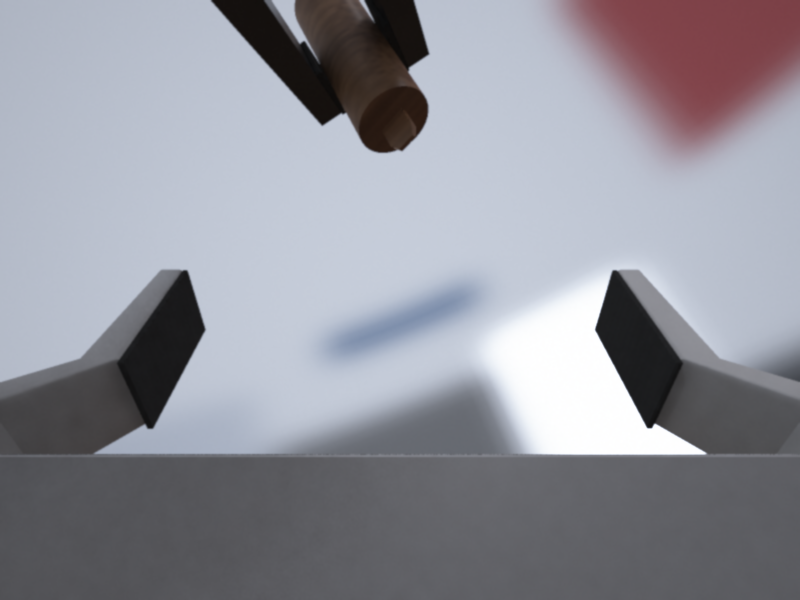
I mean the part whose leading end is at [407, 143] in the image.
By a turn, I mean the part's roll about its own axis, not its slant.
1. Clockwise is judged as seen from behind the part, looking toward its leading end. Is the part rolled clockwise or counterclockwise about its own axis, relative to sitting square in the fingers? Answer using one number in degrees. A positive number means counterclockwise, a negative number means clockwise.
-20

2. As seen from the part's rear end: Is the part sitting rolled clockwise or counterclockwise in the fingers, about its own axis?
Clockwise

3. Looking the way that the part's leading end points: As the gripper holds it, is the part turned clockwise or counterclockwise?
Clockwise

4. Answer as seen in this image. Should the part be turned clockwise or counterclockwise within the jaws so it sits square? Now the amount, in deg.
Clockwise, 20°
